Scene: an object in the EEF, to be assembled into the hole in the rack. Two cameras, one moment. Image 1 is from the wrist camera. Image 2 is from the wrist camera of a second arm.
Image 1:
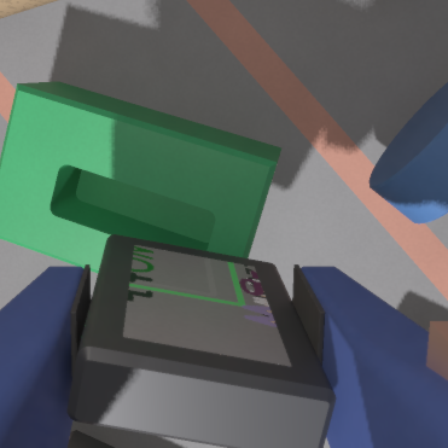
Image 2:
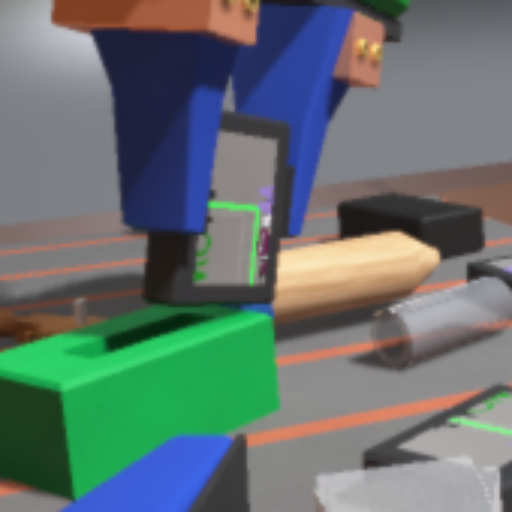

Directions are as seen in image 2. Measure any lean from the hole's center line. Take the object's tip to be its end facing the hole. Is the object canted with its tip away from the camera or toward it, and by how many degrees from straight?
Tip toward the camera, 8°

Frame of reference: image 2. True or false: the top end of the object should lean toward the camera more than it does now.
True

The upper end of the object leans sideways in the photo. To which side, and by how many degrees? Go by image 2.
Right, 11°

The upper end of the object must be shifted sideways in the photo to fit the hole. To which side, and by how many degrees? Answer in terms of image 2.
Left, 11°

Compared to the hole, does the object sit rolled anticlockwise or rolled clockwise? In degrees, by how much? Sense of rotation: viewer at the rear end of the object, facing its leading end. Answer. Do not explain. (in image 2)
4° anticlockwise

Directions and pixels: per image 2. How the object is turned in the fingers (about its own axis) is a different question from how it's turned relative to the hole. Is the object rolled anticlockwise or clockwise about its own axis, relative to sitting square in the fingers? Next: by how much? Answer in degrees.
11° clockwise

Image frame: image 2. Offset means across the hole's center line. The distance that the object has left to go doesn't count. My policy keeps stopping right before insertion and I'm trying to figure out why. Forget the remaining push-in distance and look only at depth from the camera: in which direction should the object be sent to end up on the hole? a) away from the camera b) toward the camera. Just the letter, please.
b

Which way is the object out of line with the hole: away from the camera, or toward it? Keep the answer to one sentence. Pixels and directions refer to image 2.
It is out of line away from the camera.
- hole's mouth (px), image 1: (130, 213)
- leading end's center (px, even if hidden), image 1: (187, 272)
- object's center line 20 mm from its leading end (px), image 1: (192, 319)
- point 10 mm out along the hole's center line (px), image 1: (115, 225)
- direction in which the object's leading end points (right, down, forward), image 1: [0.00, -0.18, 0.98]
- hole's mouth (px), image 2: (141, 333)
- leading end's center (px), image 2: (210, 303)
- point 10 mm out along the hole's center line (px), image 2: (136, 291)
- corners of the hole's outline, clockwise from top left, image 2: (57, 352), (184, 311), (217, 317), (91, 359)
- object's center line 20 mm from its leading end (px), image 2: (219, 218)
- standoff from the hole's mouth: 3.9 mm
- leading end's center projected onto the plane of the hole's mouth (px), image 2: (212, 319)
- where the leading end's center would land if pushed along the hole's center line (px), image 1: (191, 265)

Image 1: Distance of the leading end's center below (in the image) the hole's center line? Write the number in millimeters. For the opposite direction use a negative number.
10.3

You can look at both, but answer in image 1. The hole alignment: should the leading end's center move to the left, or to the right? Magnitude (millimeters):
13.0 mm left

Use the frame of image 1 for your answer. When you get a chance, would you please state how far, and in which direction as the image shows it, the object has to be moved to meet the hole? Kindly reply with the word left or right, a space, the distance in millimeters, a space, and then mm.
left 13.0 mm
